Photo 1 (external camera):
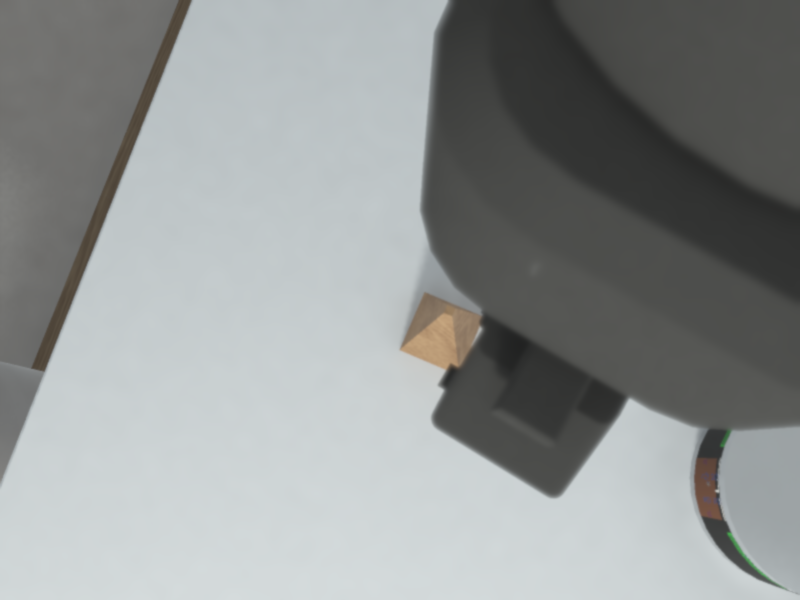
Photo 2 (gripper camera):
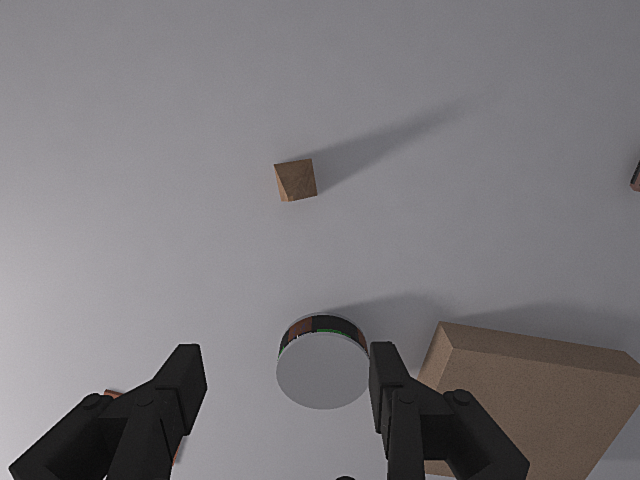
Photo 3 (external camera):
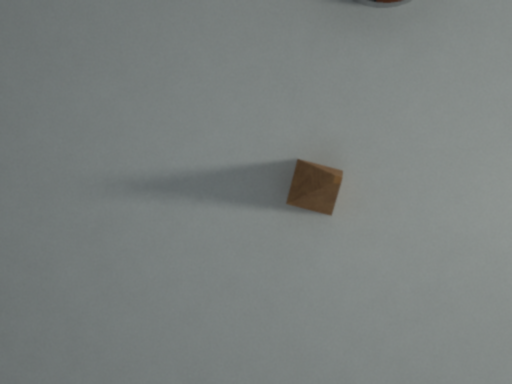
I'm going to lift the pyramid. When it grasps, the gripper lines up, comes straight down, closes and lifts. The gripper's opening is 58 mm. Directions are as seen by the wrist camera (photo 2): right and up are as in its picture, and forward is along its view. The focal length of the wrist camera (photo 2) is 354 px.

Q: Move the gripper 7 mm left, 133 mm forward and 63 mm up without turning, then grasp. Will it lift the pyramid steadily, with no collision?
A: No

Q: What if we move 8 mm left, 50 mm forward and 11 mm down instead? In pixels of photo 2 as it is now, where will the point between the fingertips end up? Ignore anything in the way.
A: (279, 351)

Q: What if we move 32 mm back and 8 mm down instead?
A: (275, 440)

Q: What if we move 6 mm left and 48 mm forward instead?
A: (284, 330)
